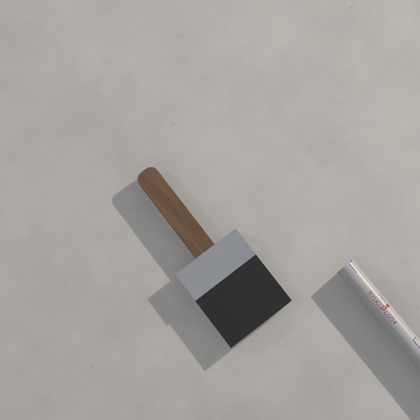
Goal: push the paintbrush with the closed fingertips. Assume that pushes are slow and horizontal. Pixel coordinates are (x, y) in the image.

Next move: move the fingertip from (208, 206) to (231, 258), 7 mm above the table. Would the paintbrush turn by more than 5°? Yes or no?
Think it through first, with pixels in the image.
In the image, it goes mostly down.
The center of mass is at (214, 262).
The push's line passes right of the center of mass.
Pushing down, right of the center of mass, turns it clockwise.
Answer: Yes
